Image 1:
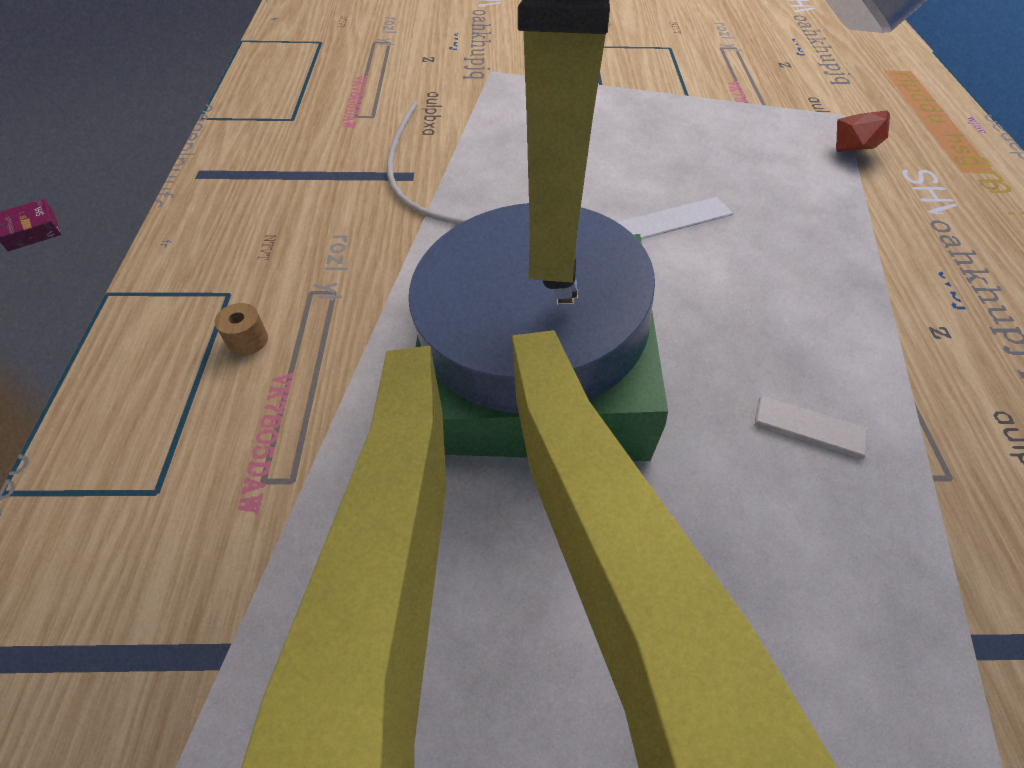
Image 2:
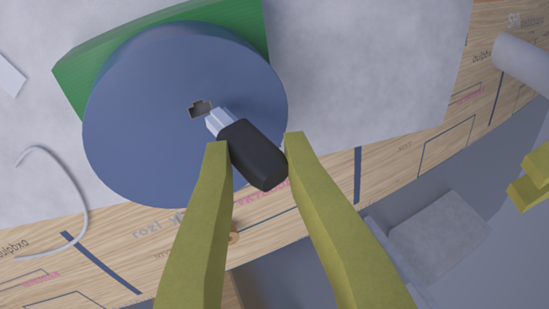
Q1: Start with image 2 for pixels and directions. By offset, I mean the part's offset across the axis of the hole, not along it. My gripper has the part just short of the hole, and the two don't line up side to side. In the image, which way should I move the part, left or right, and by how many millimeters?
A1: Left, 6.0 mm
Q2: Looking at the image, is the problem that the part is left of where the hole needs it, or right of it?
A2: It's right of it.
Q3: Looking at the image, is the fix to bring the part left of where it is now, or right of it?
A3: The fix is to bring it left.
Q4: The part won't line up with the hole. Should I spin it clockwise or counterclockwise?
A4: Spin it 5° counterclockwise.
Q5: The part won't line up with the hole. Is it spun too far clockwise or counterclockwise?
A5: It's spun 5° too far clockwise.
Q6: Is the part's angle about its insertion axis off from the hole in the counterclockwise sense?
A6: No.
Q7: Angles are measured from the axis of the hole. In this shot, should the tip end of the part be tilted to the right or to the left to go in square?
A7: It should be tilted to the right.
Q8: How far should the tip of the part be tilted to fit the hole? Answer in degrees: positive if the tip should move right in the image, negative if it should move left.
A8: +17°
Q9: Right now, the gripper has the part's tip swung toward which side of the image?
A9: Left
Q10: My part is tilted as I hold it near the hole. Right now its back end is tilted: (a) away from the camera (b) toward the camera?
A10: a
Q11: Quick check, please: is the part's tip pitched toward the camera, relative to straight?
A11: Yes
